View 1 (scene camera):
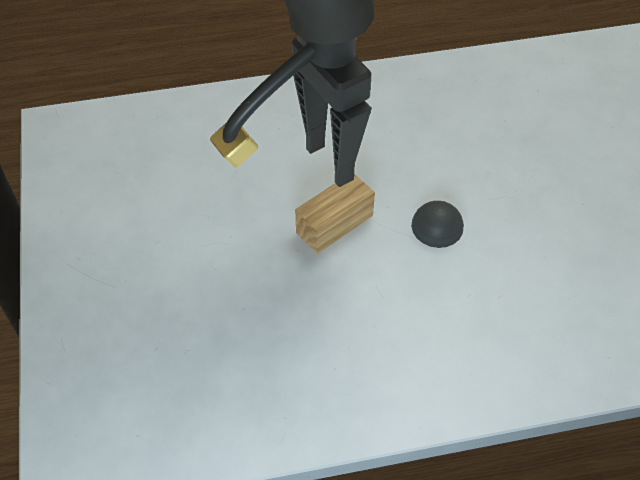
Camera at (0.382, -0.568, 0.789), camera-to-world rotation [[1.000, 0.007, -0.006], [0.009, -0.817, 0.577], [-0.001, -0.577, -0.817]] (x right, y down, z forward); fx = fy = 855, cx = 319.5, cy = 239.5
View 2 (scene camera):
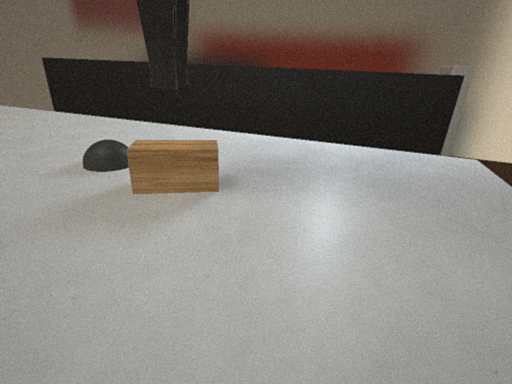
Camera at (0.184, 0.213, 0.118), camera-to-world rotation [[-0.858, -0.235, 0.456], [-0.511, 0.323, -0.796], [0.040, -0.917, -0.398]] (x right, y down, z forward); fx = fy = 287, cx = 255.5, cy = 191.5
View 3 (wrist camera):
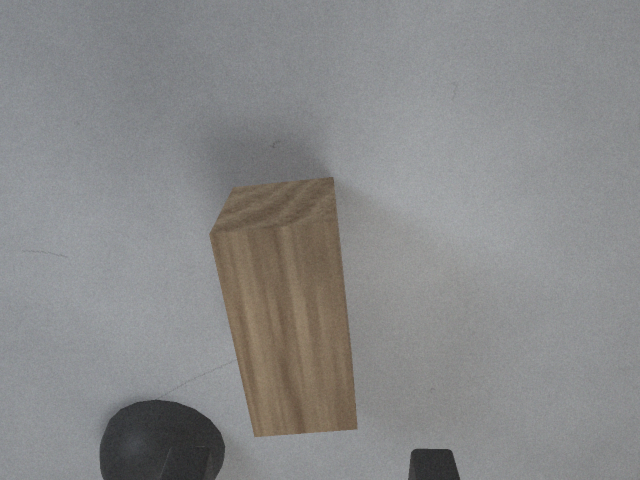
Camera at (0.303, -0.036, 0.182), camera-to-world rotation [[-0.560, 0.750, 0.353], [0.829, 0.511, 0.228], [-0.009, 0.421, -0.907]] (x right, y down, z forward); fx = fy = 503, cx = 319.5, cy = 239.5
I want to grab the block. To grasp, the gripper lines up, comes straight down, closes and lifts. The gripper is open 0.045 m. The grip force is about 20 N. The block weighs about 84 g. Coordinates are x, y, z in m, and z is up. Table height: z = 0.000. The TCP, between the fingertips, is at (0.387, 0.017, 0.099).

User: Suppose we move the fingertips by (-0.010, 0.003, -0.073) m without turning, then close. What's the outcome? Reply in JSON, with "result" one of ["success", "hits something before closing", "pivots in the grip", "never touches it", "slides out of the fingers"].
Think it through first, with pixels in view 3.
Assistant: Open fingertips: (275, 291) and (401, 292)
Their height above the table: 0.026 m
Way in: a finger hits the block at (268, 296).
Answer: {"result": "hits something before closing"}
